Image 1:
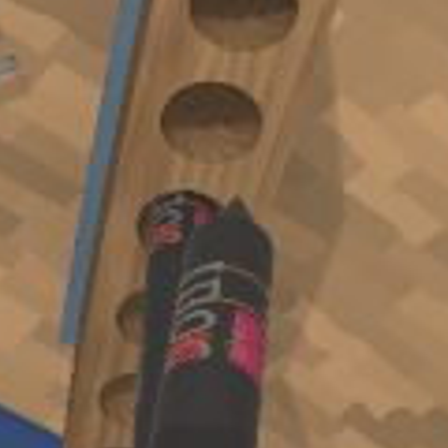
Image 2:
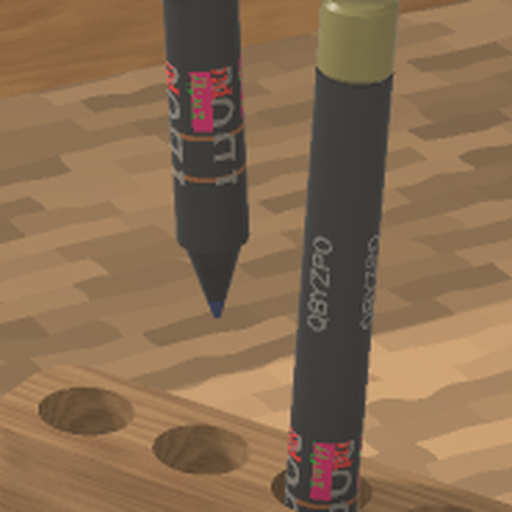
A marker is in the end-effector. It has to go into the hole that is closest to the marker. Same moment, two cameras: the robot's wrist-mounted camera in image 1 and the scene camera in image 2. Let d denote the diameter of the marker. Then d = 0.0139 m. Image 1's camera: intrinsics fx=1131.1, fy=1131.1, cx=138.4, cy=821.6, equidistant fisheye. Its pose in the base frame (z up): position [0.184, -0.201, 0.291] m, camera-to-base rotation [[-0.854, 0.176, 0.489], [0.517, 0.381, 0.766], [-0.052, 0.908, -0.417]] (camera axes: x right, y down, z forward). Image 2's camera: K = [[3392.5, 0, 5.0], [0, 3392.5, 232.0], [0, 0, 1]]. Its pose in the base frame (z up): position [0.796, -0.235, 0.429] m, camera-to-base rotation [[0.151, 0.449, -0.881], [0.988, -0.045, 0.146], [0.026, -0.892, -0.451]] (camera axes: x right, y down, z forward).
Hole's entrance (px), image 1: [211, 123]
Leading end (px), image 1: [237, 199]
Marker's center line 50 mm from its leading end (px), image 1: [213, 369]
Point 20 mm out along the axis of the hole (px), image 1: [211, 177]
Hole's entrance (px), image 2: [202, 449]
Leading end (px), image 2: [217, 316]
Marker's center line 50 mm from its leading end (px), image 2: [205, 84]
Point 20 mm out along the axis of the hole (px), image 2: [207, 359]
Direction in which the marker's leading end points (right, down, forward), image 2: [0.08, 0.87, 0.49]
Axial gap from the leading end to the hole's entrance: 27.1 mm
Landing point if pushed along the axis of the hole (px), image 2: [209, 438]
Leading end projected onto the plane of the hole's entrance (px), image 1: [236, 124]

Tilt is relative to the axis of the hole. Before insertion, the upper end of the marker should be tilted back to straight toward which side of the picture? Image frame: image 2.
Right

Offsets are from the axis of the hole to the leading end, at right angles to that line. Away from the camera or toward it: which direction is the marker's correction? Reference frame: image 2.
Toward the camera.

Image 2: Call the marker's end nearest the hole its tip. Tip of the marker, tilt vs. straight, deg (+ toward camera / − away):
-3°

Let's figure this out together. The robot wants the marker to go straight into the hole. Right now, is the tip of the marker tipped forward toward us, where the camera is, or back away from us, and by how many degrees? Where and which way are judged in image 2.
Back away from us, 3 degrees.
